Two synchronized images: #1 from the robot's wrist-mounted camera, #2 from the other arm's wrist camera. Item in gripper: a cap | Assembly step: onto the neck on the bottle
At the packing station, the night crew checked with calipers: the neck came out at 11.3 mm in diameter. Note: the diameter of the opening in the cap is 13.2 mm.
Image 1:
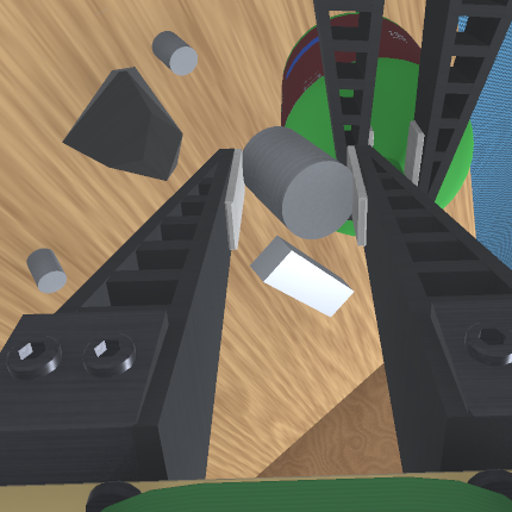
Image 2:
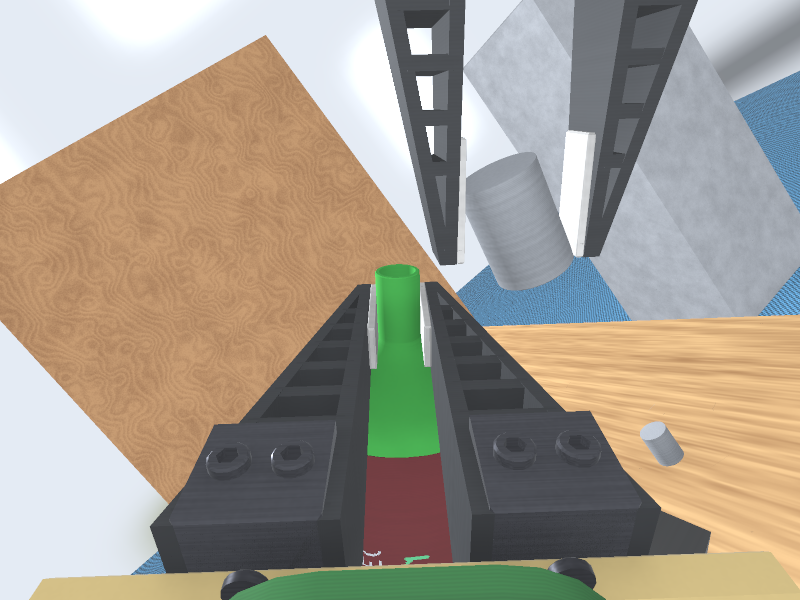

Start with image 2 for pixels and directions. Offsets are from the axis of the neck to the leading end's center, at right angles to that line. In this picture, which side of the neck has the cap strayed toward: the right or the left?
It has strayed toward the right.
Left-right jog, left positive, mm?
32.6 mm
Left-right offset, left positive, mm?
-32.6 mm
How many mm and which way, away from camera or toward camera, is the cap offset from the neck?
8.9 mm toward the camera.
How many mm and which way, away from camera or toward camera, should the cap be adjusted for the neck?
8.9 mm away from the camera.
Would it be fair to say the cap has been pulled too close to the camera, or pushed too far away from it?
pulled
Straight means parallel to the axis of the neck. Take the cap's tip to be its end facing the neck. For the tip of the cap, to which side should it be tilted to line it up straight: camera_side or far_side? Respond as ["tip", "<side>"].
["tip", "camera_side"]
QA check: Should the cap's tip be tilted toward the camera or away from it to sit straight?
The tip should be tilted 7° toward the camera.
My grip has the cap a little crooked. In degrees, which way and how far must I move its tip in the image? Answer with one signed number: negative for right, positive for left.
24°
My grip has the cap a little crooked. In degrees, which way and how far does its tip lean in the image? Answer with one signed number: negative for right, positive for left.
-24°
